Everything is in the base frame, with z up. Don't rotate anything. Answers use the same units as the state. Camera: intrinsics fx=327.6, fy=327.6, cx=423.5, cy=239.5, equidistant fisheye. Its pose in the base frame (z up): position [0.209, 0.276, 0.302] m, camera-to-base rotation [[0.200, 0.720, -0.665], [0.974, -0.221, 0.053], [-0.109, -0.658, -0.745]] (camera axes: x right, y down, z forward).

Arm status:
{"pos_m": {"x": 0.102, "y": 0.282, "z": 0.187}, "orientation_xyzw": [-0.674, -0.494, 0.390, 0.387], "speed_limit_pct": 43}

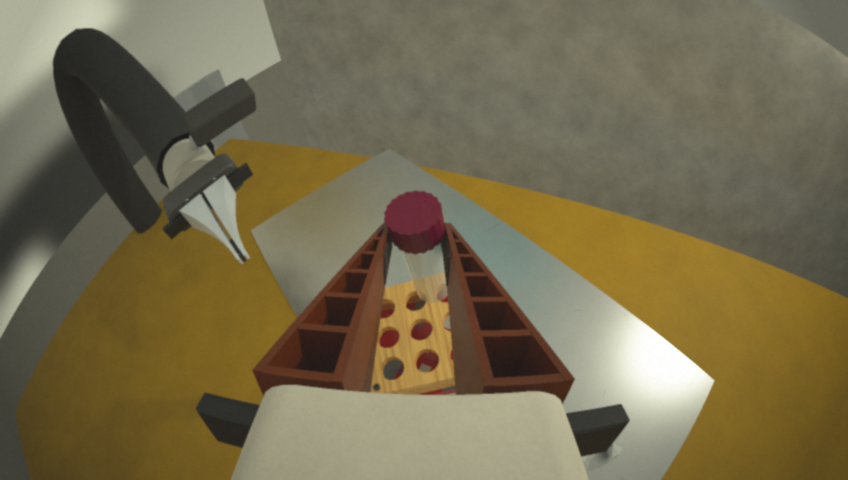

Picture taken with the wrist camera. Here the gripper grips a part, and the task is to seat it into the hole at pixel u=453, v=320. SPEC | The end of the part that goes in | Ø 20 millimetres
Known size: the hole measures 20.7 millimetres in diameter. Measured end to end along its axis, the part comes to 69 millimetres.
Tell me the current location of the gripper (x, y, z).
{"x": 0.102, "y": 0.282, "z": 0.187}
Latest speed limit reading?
43%
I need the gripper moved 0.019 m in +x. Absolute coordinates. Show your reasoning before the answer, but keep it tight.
Now at {"x": 0.102, "y": 0.282, "z": 0.187}
Move by {"x": 0.019, "y": 0.000, "z": 0.000}
x: 0.102 + 0.019 = 0.121
y: 0.282 + 0.000 = 0.282
z: 0.187 + 0.000 = 0.187
So: {"x": 0.121, "y": 0.282, "z": 0.187}
